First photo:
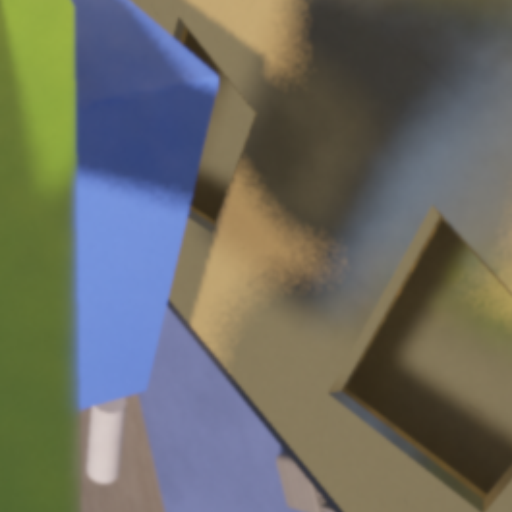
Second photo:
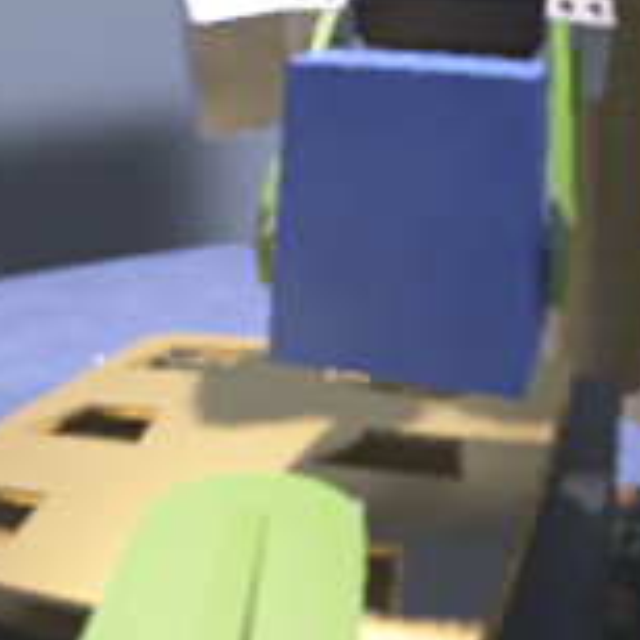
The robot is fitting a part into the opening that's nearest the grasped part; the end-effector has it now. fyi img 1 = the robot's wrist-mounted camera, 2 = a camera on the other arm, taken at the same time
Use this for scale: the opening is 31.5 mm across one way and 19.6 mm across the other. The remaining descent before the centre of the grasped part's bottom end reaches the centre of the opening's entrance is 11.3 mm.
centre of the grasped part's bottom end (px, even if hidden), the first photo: (170, 180)
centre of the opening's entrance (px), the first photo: (191, 137)
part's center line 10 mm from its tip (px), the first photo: (111, 194)
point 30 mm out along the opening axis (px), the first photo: (31, 169)
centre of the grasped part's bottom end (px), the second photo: (406, 386)
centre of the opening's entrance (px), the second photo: (398, 451)
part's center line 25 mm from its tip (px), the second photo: (411, 278)
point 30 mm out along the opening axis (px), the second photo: (395, 315)
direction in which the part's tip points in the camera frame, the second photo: [-0.03, 0.89, 0.46]
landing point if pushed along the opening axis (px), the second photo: (407, 434)
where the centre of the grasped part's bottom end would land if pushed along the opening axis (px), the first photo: (227, 167)

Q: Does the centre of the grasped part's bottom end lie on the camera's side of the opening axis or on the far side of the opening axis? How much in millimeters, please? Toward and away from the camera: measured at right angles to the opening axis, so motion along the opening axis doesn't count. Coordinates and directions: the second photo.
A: 8.9 mm to the far side

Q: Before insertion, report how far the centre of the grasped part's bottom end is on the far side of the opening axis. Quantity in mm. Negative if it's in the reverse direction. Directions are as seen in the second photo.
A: 8.9

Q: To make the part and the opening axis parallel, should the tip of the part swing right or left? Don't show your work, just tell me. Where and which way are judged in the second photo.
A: right

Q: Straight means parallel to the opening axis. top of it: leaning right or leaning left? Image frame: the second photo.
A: right

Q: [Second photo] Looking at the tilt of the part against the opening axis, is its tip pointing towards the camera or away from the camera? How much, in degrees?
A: 6 degrees away

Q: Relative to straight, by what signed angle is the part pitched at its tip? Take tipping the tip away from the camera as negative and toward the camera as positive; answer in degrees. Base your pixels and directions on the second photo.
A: -6°

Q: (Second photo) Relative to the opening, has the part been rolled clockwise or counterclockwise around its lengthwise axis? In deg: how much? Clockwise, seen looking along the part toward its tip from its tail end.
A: 1 degree counterclockwise

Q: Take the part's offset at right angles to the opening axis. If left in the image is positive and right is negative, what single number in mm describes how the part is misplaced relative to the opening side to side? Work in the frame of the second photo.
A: -2.0 mm

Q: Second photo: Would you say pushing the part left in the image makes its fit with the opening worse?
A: No

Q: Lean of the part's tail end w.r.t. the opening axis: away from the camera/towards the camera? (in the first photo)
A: away

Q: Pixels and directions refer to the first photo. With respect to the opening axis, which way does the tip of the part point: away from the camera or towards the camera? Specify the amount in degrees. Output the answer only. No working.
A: 7 degrees towards
